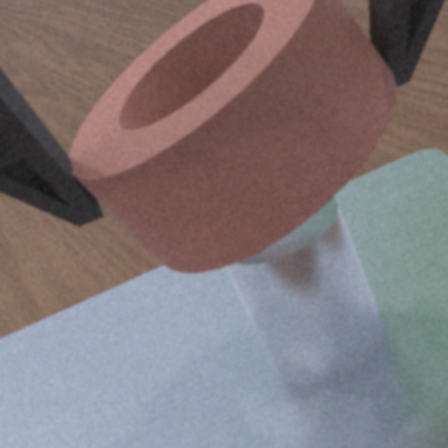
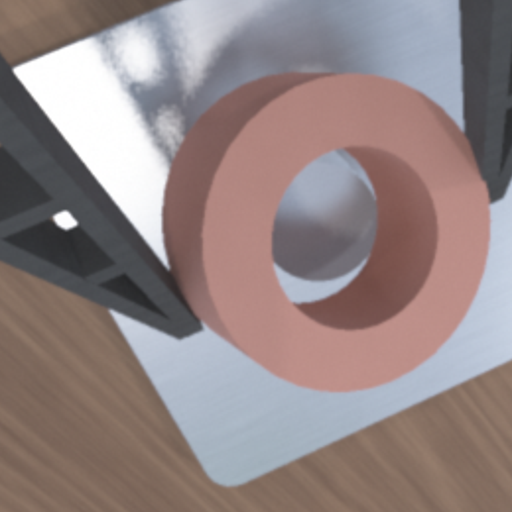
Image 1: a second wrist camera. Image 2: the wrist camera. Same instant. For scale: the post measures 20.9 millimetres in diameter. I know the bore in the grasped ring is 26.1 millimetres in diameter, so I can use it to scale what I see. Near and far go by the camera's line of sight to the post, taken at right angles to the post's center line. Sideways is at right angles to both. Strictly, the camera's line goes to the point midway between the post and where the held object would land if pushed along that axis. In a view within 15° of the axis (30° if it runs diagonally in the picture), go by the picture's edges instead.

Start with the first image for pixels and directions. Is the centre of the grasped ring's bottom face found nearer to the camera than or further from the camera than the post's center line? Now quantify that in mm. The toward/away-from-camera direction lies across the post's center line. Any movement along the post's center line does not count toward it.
Nearer, 5 mm
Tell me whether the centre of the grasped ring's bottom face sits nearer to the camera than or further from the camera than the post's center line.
Nearer
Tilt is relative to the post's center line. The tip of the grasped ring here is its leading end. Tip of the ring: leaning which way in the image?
Right
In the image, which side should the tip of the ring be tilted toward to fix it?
Left
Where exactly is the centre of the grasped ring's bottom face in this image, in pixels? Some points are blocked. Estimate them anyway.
(271, 162)
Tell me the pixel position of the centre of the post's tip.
(277, 226)
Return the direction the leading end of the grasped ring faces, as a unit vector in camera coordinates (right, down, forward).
[0.55, 0.64, 0.53]
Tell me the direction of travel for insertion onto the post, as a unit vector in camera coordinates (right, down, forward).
[0.31, 0.79, 0.53]
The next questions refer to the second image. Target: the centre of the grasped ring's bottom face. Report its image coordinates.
(304, 221)
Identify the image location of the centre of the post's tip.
(320, 223)
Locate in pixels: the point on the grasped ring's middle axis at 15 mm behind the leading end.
(345, 236)
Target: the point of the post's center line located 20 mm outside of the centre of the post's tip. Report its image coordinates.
(340, 257)
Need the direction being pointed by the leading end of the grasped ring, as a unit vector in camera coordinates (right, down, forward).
[-0.53, -0.28, 0.80]
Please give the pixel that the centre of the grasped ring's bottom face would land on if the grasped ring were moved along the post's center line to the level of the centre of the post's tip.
(292, 201)
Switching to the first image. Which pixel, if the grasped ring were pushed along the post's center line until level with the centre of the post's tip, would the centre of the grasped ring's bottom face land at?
(301, 232)
